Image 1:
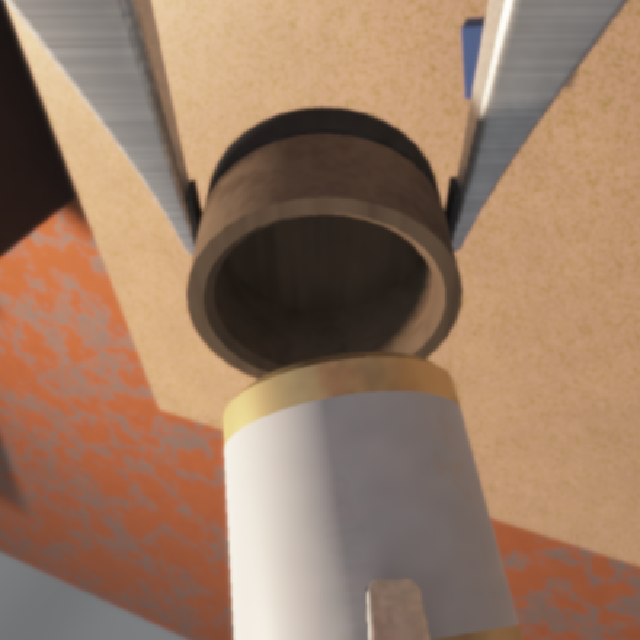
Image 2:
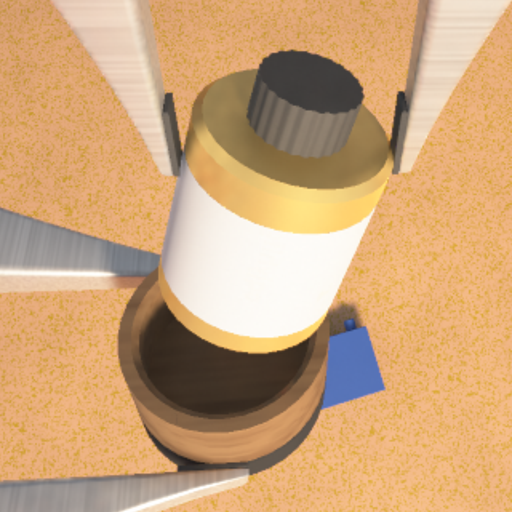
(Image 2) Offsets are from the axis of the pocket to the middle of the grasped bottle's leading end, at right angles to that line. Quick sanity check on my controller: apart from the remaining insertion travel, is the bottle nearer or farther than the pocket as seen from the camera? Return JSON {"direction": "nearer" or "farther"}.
{"direction": "farther"}
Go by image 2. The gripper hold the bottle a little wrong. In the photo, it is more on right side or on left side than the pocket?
Right side
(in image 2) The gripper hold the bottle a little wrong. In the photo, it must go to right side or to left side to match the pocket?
Left side
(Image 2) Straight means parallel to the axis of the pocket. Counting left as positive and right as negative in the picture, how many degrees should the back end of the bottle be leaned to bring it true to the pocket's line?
16°
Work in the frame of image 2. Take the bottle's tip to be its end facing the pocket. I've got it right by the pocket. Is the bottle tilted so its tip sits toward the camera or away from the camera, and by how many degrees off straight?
Tip toward the camera, 6°
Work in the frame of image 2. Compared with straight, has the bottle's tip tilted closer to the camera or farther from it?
Closer to the camera.
